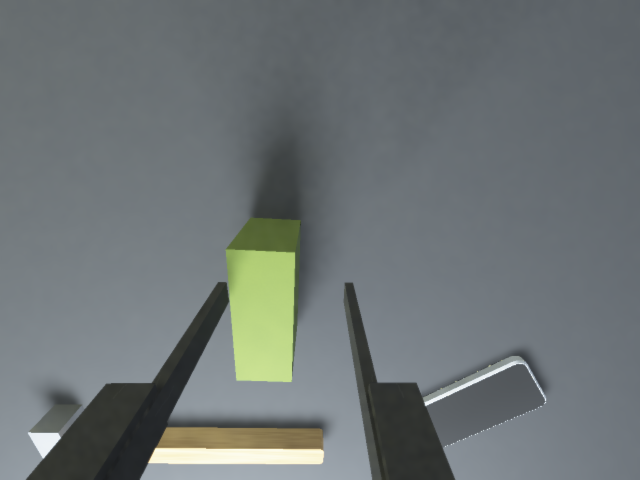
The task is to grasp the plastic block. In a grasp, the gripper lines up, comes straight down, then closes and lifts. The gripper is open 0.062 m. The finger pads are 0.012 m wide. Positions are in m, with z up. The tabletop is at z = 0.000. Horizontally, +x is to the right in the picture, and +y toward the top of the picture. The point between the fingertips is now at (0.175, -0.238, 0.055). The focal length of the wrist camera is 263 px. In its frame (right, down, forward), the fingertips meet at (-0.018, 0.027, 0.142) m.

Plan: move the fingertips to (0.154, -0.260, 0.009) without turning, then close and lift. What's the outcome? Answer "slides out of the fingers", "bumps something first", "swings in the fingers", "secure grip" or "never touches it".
secure grip
